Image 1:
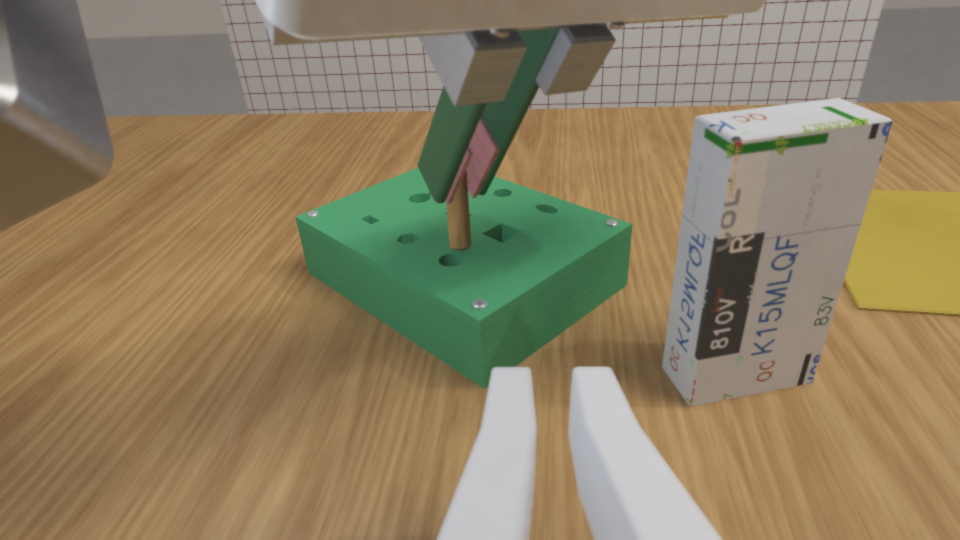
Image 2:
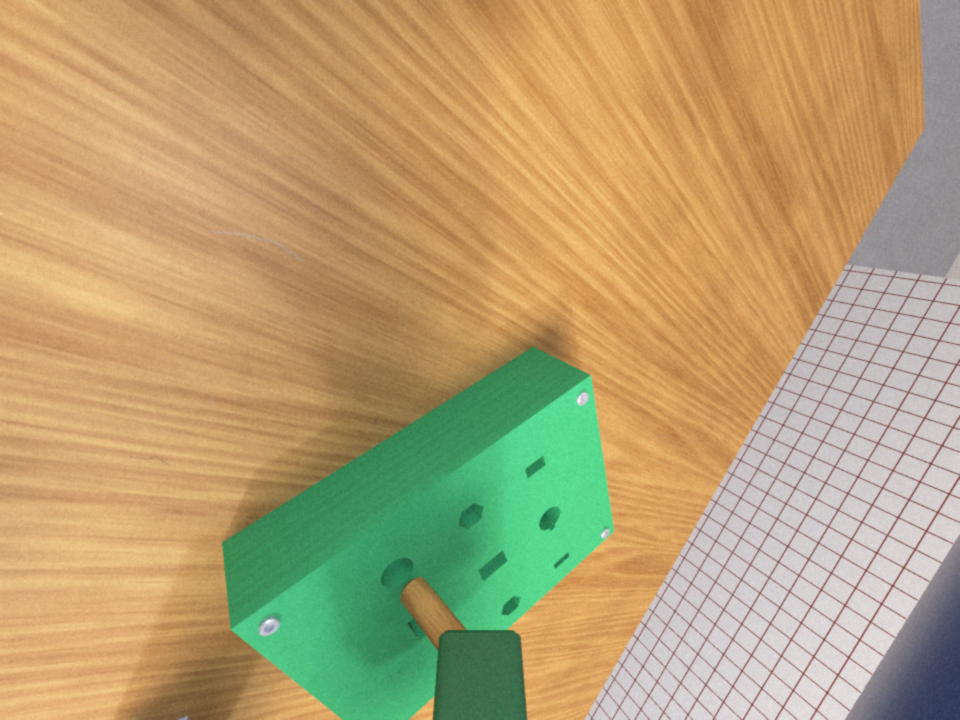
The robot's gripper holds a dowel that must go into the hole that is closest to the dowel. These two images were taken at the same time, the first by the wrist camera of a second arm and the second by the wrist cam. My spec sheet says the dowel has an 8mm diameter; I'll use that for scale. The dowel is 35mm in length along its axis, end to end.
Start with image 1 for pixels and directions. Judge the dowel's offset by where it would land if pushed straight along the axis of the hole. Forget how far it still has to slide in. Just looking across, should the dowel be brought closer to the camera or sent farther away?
closer
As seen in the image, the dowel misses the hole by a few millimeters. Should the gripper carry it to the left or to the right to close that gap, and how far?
To the left, 3.8 mm
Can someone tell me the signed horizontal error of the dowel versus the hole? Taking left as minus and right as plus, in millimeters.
+3.8 mm
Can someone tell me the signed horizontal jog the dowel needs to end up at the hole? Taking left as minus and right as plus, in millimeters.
-3.8 mm
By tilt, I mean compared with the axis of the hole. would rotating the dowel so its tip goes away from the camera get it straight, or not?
yes
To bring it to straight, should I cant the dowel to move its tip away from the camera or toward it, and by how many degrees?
Tip away from the camera, 11°
